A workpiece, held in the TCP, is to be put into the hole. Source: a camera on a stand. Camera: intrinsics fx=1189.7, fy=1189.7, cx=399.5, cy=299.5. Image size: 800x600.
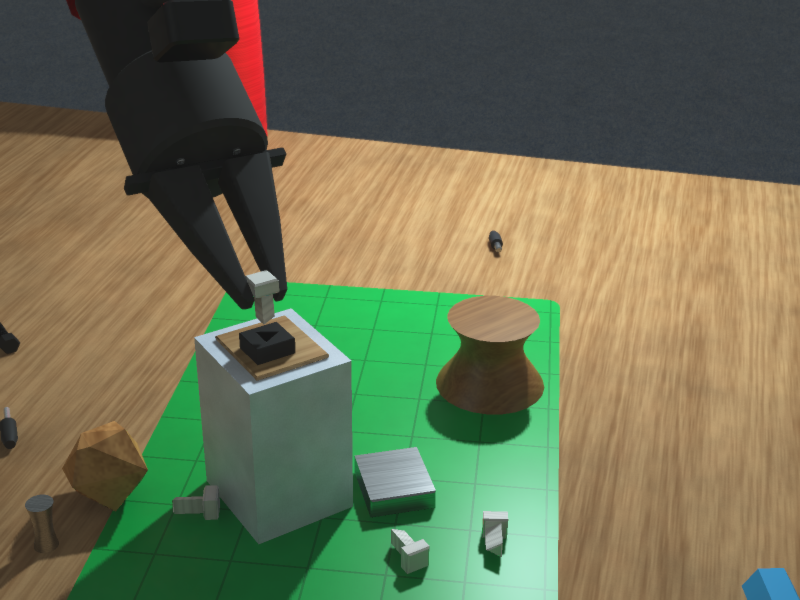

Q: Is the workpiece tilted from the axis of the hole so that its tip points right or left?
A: right

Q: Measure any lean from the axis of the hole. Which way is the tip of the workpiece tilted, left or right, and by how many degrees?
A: Right, 2 degrees

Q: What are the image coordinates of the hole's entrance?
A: x=266, y=335

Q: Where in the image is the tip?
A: x=264, y=320

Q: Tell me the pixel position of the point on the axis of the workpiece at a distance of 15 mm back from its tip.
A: x=262, y=296

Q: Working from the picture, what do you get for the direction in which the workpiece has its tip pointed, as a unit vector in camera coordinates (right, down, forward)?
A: [0.03, 0.88, 0.47]

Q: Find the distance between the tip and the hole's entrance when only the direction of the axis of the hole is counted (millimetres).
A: 9.7

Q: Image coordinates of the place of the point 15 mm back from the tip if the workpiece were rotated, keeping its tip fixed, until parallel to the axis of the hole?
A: x=263, y=296

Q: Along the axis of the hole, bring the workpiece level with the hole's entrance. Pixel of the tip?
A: x=265, y=335
